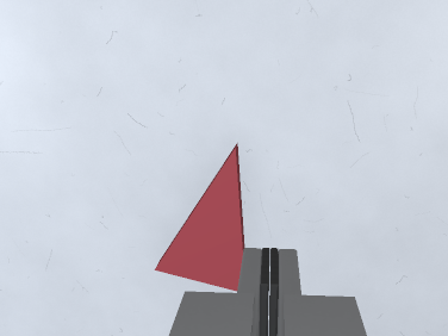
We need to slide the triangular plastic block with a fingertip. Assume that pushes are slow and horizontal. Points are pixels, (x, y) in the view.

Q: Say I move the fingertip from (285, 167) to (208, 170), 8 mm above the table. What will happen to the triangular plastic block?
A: It slides, and turns counterclockwise by about 25° (seen from above).
